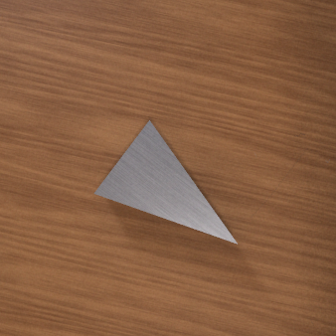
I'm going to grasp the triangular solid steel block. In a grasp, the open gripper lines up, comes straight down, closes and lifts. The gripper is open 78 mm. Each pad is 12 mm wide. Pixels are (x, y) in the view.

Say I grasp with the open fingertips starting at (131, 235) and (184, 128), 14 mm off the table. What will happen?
It's held firmly, and lifts cleanly.
